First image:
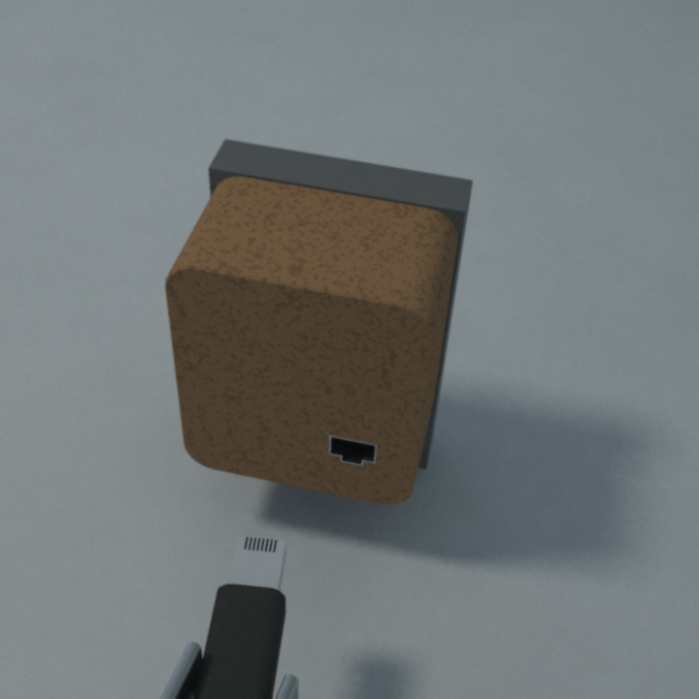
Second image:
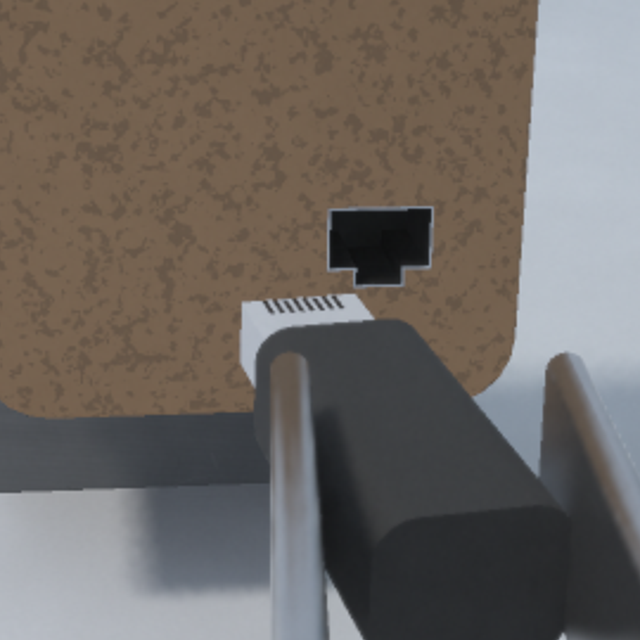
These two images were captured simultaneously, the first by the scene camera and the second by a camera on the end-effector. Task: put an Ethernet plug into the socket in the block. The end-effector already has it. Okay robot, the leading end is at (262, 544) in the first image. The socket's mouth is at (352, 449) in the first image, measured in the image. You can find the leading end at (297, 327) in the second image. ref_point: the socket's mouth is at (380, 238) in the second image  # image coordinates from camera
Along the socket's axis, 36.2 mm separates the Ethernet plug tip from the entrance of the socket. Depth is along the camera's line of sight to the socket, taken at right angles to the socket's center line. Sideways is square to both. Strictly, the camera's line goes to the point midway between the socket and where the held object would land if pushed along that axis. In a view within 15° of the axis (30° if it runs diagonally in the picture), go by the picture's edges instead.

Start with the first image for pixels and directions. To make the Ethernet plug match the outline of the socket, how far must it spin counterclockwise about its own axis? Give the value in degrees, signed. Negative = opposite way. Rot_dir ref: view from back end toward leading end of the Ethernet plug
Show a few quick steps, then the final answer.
Across its leading end, its midline runs from (238, 541) to (286, 546)
Matched to the socket, that would run from (238, 541) to (286, 546)
So it's rolled about 0°
Final answer: 0

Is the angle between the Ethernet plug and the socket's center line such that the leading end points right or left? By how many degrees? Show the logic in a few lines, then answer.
Leading end at (262, 544)
30 mm back along its center line: (241, 659)
If it were straight, that would be at (224, 654)
The difference has a component of 17.3 px right
At about 4.5 px/mm, that's 17.3 / 4.5 = 3.8 mm
Its back end leans asin(3.8 / 30) = 7° that way, so its leading end points left
Final answer: Left, 7°
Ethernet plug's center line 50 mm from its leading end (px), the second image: (458, 570)
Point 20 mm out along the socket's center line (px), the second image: (409, 293)
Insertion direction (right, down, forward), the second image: [-0.10, -0.41, 0.91]
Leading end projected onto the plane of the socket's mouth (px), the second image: (260, 223)
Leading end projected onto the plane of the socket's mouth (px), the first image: (300, 433)

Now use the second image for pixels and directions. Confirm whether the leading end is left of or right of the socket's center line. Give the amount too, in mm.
Left, 12.2 mm

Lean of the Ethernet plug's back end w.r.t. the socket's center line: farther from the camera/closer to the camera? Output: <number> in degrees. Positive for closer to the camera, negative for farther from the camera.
-5

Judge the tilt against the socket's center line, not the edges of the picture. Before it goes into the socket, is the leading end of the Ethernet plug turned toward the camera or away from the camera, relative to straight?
toward
